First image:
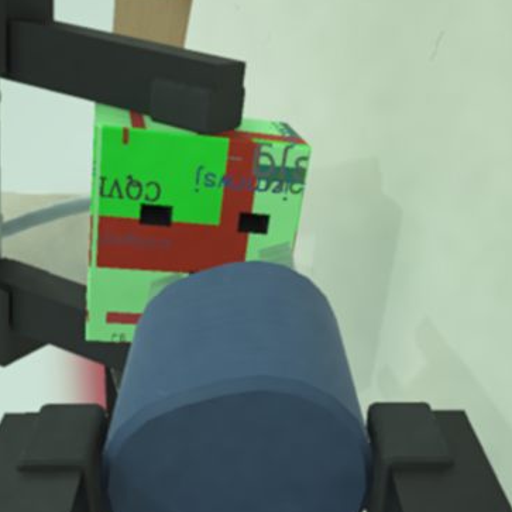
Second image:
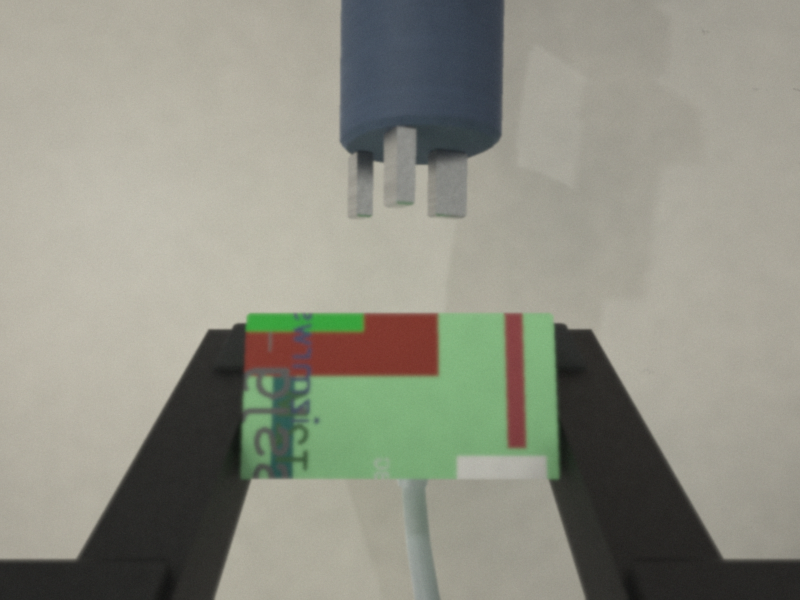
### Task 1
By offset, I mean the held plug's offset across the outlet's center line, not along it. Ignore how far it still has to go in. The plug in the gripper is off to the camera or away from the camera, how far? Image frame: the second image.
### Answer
Away from the camera, 4.7 mm.
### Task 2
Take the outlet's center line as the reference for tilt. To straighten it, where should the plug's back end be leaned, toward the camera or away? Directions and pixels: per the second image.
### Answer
It should be leaned away from the camera.
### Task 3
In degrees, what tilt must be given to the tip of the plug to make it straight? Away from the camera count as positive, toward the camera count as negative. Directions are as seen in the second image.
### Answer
-9°
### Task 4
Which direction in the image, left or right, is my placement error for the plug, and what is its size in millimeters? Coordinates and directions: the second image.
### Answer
Right, 1.1 mm
